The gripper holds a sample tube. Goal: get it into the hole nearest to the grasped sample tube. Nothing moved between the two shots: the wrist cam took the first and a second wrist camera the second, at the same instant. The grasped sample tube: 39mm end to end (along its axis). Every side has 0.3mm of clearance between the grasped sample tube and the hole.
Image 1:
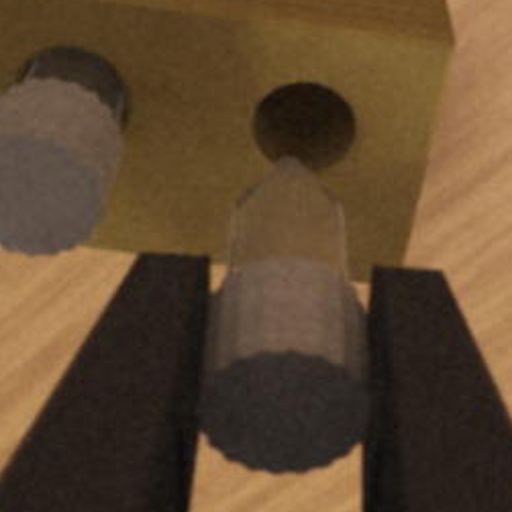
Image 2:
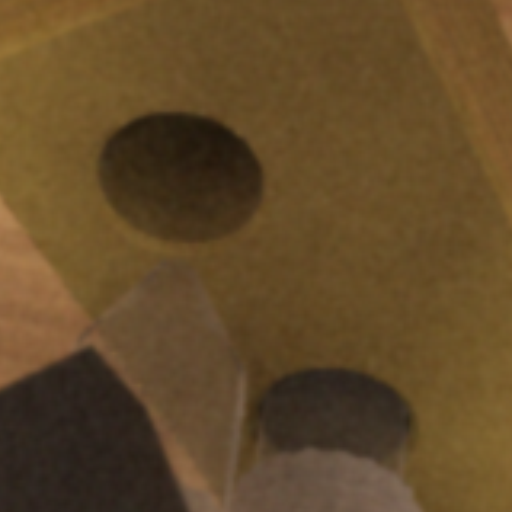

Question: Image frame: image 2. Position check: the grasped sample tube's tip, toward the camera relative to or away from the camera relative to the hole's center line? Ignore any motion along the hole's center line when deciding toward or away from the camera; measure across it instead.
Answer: Away
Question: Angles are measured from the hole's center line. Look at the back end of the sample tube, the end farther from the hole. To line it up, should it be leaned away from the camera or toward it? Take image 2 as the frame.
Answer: Away
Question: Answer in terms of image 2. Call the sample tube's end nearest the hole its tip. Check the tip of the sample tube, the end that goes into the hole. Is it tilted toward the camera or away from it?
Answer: Away from it
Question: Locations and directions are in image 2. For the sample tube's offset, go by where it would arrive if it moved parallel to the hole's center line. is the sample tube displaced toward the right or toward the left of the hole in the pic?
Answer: toward the right
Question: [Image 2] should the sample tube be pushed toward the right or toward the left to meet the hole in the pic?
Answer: toward the left
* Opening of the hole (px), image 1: (303, 131)
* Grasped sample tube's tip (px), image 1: (288, 167)
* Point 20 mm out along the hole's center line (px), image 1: (299, 222)
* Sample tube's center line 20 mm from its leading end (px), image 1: (286, 276)
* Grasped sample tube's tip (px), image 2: (175, 274)
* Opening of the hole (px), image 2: (179, 186)
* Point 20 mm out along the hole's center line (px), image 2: (138, 372)
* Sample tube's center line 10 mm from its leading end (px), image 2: (157, 367)
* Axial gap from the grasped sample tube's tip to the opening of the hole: 9 mm
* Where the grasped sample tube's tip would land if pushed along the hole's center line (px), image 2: (191, 200)
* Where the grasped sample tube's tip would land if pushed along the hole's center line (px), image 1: (291, 131)
